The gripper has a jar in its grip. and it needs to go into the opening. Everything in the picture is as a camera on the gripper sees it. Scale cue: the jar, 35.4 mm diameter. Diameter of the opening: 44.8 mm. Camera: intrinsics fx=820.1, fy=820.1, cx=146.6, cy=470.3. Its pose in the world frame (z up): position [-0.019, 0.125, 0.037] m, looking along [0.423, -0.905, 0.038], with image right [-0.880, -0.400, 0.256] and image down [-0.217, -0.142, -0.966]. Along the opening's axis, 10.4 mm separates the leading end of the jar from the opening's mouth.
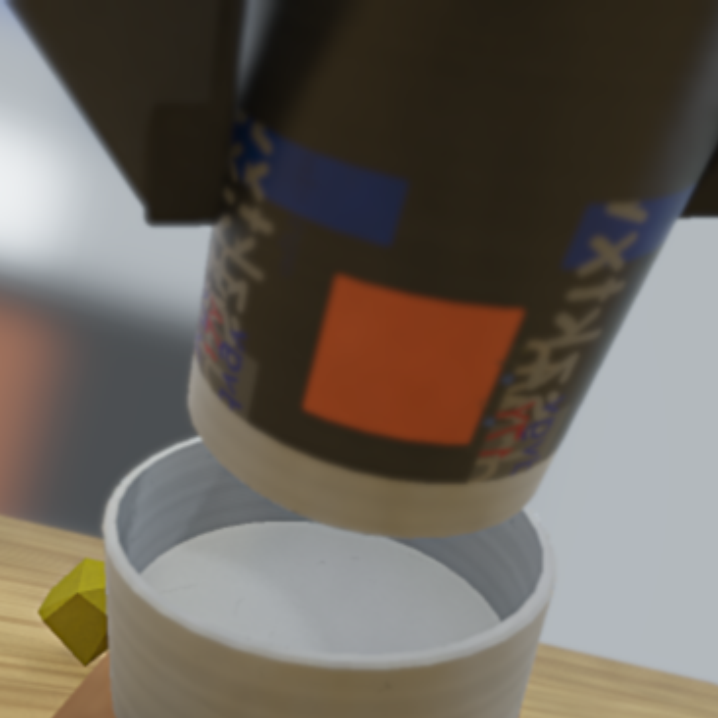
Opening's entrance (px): x=320, y=516
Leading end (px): x=357, y=431
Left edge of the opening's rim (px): x=123, y=493
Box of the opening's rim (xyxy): [117, 427, 543, 654]
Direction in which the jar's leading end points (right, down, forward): [-0.08, 0.77, 0.63]
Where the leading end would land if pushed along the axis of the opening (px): x=346, y=516
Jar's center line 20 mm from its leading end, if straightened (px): x=380, y=233

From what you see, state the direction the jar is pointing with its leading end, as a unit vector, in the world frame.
[0.18, -0.65, -0.74]

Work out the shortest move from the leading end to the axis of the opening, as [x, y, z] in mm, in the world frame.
[2.6, 1.0, -0.7]

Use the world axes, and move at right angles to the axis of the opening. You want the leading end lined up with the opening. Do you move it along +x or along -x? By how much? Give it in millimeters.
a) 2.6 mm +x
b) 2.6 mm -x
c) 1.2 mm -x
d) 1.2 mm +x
a

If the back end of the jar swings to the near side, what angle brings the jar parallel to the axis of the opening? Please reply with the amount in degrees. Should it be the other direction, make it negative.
-9

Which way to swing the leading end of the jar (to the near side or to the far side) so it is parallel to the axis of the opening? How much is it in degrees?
9° to the near side

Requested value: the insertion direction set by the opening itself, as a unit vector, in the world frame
[0.00, -0.56, -0.83]

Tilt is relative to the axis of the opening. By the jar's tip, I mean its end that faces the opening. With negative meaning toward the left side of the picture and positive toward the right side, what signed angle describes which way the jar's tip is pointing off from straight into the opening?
-8°
